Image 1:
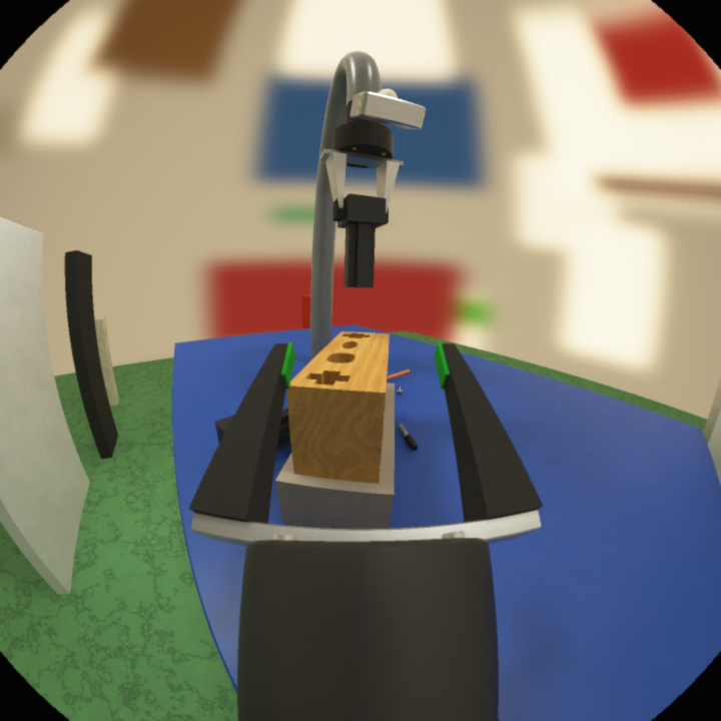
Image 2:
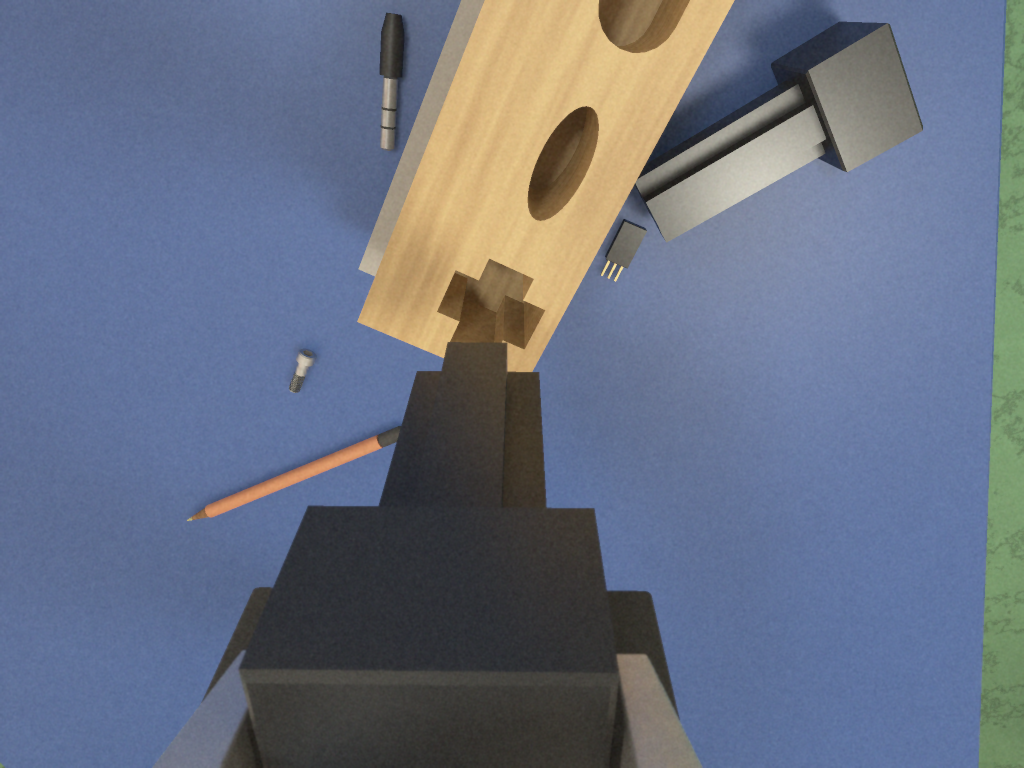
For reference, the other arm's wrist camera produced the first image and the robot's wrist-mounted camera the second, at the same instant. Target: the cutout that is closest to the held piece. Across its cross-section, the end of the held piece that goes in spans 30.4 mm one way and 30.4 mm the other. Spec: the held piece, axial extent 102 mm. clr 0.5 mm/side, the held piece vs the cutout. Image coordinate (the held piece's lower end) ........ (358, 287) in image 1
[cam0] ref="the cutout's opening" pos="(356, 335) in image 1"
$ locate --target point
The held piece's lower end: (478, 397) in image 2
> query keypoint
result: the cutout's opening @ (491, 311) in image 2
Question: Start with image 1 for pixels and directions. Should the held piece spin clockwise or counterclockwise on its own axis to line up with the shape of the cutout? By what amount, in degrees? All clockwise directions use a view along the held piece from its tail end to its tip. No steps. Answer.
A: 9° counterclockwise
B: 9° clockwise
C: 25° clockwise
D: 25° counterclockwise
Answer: C
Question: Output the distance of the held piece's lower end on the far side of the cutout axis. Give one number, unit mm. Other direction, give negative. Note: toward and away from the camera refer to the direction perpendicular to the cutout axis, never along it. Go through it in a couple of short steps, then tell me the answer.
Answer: Image 1: tip at (358, 287), cutout at (356, 335)
Image 2: tip at (478, 397), cutout at (491, 311)
Let g be the gap along the axis, d the offset away from image 1's camera, and s the offset to the right in image 1
s ≈ 0.8 mm
In image 1 it looks 54.7 mm out along the axis: 0.98 g + 0.18 d = 54.7
In image 2 it looks 21.9 mm out along the axis: 0.38 g + 0.9 d - 0.2 s = 21.9
Solving: g = 55.6 mm, d = 1.0 mm
So: 1.0
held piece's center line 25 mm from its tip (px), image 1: (359, 265)
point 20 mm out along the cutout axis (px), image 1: (356, 318)
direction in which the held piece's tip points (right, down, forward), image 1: [-0.03, 0.96, 0.27]
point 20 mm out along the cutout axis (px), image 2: (488, 336)
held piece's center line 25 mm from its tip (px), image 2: (472, 451)
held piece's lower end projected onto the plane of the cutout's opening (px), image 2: (487, 313)
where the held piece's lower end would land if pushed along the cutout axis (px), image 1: (357, 335)
